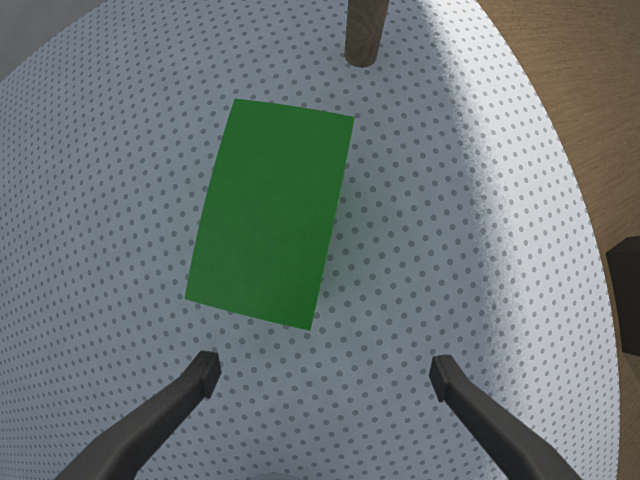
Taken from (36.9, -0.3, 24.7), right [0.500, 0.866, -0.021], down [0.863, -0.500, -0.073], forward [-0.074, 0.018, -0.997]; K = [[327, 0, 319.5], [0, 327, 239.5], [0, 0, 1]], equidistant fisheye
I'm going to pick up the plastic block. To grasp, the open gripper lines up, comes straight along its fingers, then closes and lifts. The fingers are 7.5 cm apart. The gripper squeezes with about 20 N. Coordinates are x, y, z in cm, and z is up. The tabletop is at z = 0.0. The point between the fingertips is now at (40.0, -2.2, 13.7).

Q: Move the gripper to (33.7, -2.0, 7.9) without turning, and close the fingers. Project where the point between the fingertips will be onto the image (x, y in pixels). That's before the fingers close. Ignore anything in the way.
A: (268, 226)

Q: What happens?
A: It's held firmly, and lifts cleanly.
